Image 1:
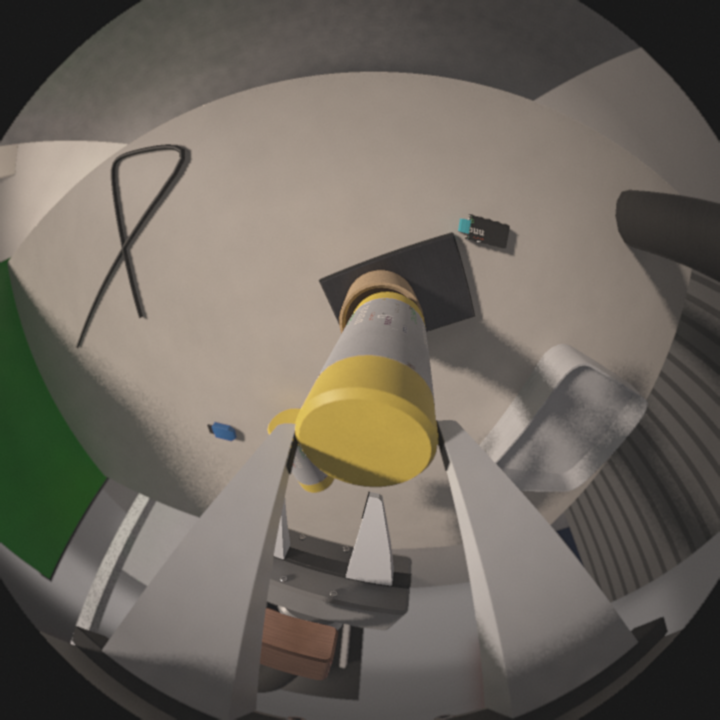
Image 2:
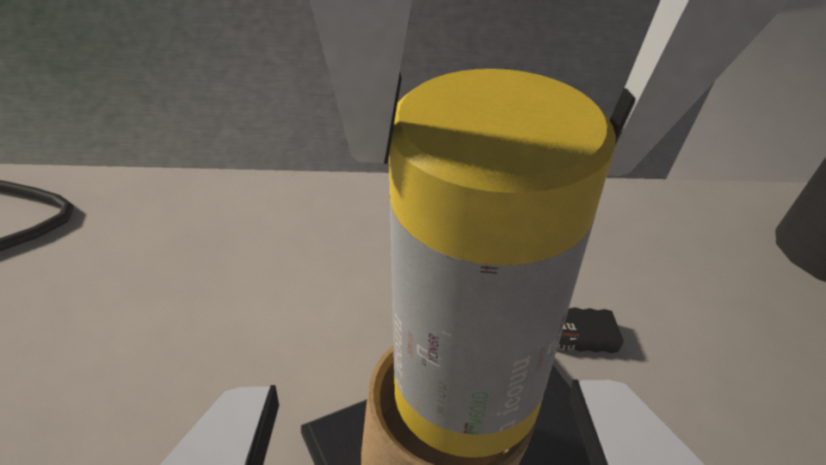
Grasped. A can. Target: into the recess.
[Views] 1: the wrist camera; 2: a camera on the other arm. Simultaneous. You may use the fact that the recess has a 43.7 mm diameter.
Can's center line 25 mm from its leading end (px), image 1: (384, 345)
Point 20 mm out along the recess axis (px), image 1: (382, 338)
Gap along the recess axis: 2.3 mm
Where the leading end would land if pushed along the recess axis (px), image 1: (388, 325)
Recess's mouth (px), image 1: (381, 324)
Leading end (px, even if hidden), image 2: (466, 392)
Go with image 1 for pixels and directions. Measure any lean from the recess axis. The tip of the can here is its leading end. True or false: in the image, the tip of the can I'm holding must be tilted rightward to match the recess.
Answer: False
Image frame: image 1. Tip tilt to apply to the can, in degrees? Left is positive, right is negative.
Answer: +6°
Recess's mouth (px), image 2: (452, 395)
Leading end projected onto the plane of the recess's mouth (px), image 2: (465, 396)
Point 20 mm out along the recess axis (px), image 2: (464, 355)
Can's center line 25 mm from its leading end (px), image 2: (472, 340)
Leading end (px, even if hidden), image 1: (388, 326)
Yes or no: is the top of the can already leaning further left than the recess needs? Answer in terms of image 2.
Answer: yes
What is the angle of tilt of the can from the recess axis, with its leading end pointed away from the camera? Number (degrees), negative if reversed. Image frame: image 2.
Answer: 3
